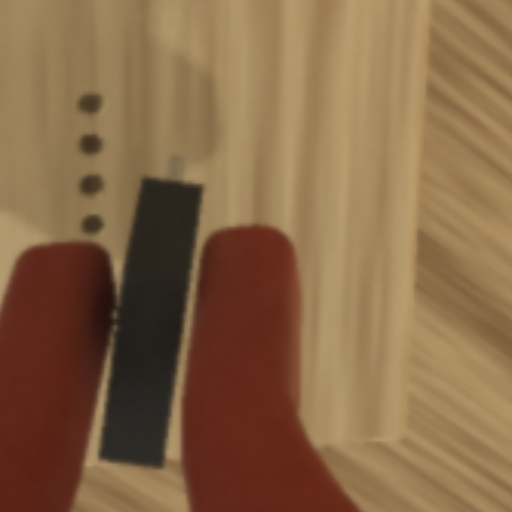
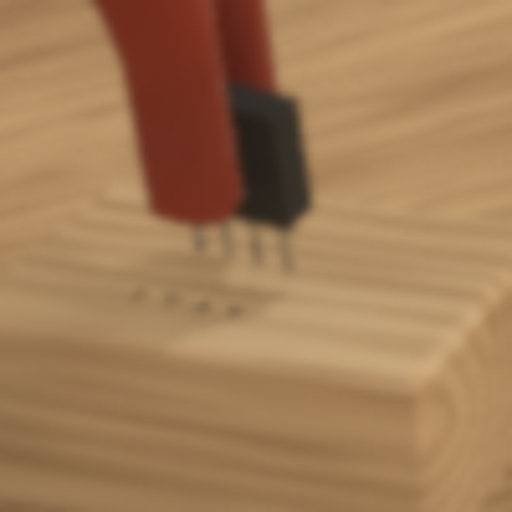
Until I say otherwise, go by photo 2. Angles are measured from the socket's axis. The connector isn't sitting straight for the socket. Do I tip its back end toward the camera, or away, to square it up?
Away

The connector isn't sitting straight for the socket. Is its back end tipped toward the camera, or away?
Toward

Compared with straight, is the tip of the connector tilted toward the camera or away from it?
The tip is tilted 10.2° away from the camera.

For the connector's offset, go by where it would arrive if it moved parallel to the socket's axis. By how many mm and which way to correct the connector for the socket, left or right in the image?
6.2 mm left

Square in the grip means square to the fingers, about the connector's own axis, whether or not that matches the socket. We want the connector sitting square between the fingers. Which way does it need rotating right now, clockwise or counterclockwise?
It needs rotating counterclockwise, by 14.9°.

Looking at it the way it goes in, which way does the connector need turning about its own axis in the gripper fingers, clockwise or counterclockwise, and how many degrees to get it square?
14.9° counterclockwise

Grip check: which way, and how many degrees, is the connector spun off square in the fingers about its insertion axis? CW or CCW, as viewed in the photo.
CW 14.9°

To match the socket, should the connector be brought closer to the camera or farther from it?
Closer

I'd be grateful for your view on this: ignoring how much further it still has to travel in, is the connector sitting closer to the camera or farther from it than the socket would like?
farther

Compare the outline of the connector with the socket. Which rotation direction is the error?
Clockwise

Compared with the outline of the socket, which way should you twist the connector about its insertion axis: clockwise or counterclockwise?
Twist it counterclockwise.

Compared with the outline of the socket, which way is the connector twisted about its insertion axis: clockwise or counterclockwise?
It's twisted clockwise.
